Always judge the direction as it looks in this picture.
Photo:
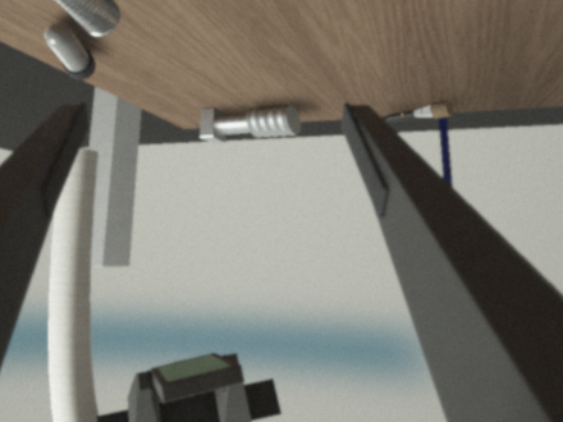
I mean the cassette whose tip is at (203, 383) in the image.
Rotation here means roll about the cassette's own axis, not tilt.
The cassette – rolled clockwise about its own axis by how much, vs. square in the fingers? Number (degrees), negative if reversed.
-1.6
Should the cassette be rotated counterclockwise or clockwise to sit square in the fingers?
Clockwise
